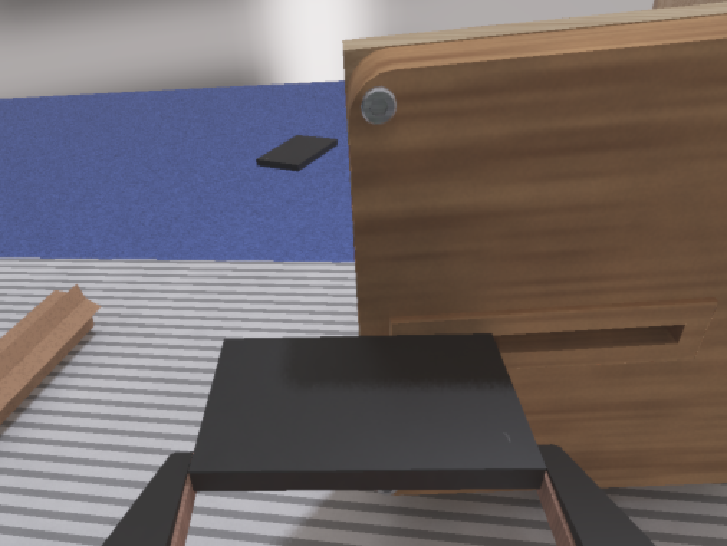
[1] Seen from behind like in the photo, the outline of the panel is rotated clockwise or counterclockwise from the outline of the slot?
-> clockwise
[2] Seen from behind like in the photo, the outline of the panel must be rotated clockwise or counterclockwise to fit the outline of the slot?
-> counterclockwise
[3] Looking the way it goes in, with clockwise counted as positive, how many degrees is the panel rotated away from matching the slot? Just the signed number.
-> +3
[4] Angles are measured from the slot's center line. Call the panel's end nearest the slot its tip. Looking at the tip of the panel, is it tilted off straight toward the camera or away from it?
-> Away
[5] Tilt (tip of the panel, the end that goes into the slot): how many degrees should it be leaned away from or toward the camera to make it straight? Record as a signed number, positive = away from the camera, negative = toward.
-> -2°
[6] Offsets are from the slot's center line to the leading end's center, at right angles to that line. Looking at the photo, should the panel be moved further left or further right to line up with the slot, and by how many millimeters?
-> Further right, 41.2 mm
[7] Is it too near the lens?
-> Yes
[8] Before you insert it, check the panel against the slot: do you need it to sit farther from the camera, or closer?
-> Farther
